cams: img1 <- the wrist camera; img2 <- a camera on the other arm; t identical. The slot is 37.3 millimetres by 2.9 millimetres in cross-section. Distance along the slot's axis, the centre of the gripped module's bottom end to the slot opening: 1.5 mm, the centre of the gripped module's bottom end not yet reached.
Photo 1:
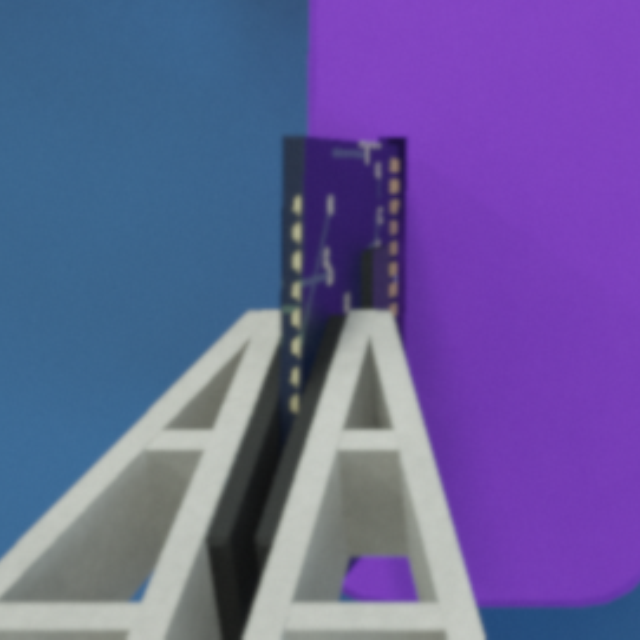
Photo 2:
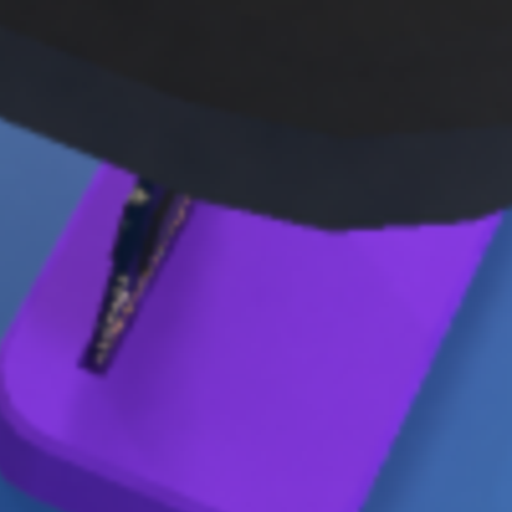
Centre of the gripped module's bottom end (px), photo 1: [388, 329]
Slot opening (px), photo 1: [390, 324]
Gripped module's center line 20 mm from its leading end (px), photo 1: [347, 351]
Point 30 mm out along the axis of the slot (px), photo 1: [327, 360]
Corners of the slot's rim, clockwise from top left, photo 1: [378, 136], [407, 136], [403, 515], [374, 515]
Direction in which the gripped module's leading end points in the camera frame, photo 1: [0.00, 0.06, 1.00]
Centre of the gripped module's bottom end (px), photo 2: [170, 218]
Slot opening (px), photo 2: [168, 225]
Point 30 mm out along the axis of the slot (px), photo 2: [233, 16]
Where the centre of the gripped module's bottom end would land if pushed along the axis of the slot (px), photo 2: [167, 228]
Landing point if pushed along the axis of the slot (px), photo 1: [391, 327]
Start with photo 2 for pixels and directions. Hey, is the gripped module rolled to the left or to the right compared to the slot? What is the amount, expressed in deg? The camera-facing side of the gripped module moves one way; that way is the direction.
0°
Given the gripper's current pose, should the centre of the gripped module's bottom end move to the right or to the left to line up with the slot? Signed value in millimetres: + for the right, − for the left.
0.0
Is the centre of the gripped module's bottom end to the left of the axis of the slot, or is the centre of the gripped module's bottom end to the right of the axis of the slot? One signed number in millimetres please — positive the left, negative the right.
0.0
